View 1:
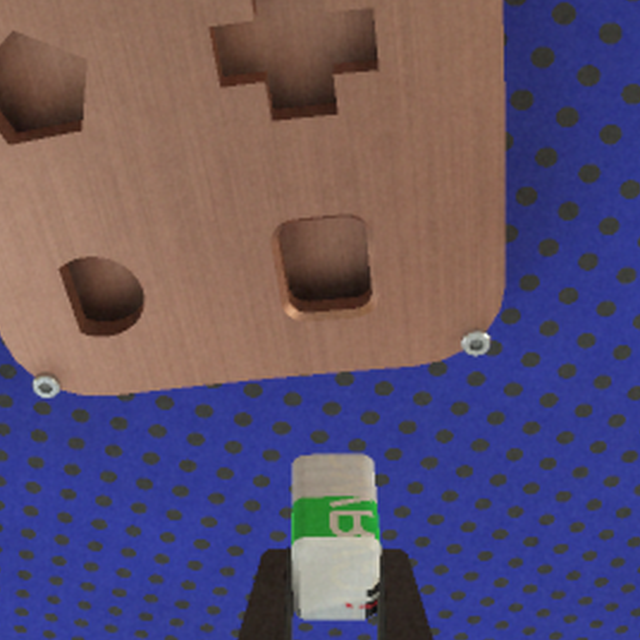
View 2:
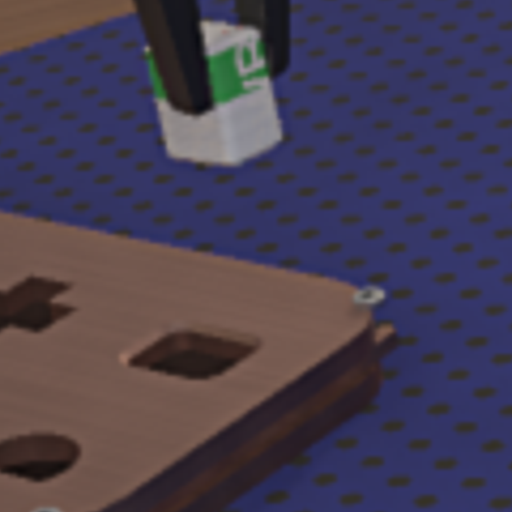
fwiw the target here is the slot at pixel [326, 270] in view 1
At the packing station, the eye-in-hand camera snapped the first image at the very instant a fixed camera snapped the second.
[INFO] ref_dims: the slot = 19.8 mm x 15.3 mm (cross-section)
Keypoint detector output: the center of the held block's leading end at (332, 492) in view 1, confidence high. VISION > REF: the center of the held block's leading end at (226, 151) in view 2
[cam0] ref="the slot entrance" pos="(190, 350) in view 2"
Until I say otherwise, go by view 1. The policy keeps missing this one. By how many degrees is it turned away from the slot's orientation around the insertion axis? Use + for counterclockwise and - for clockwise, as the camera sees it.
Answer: -6°
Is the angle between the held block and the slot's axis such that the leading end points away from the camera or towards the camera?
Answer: away
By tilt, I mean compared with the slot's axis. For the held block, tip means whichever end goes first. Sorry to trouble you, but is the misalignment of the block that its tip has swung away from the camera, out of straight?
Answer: Yes
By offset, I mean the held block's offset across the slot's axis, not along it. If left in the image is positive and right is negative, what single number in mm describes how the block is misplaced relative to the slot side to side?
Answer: -1.0 mm
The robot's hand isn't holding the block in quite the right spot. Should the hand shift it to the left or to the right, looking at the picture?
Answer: It should shift it to the left.
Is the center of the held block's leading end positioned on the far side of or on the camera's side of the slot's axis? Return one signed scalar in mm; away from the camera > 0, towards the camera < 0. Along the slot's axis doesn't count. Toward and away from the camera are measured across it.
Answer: 16.1
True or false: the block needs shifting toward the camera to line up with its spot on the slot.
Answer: True
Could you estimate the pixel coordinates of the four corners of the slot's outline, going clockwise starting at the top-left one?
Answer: (275, 227), (364, 218), (374, 311), (290, 318)
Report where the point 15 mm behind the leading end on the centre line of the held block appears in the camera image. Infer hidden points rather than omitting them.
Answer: (335, 558)
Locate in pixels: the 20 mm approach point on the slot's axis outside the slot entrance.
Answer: (326, 337)
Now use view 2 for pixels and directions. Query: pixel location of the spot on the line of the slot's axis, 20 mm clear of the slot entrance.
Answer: (172, 242)
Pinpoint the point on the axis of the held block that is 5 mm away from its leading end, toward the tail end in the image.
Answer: (220, 122)
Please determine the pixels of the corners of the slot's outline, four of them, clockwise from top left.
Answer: (117, 358), (174, 321), (264, 341), (207, 379)
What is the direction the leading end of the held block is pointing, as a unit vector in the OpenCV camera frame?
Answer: [0.22, 0.95, 0.21]
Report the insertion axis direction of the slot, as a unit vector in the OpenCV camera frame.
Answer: [0.16, 0.94, 0.30]
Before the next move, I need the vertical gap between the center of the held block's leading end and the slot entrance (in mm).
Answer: 39.4
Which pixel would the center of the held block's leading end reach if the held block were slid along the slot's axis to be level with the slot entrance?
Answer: (262, 368)
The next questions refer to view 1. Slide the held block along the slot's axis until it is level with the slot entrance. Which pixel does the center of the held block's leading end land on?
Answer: (332, 341)
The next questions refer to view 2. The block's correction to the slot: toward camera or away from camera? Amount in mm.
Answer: Away from camera, 11.6 mm.
